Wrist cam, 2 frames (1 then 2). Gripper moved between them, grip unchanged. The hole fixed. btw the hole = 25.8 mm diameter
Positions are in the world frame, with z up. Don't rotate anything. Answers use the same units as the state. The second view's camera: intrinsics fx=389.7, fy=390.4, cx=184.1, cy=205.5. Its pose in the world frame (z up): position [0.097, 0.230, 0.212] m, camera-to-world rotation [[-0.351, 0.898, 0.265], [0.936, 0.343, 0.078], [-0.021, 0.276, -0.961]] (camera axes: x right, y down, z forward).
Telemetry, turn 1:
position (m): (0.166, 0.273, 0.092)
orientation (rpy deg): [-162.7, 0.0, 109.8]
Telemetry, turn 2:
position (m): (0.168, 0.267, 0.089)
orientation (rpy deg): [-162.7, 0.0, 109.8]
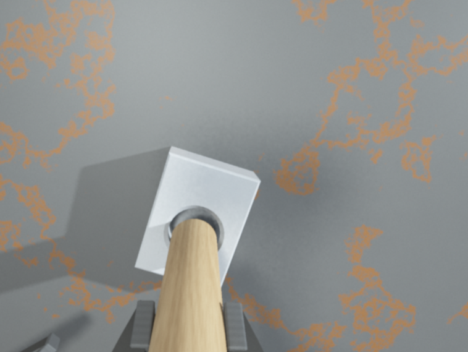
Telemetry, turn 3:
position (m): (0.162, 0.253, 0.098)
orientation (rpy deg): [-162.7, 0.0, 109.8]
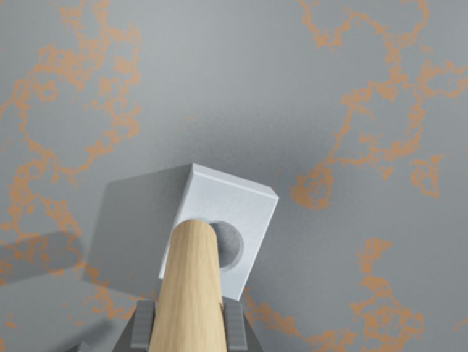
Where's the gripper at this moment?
(0.162, 0.253, 0.098)
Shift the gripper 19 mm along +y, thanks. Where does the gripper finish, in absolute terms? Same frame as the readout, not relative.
(0.162, 0.272, 0.098)
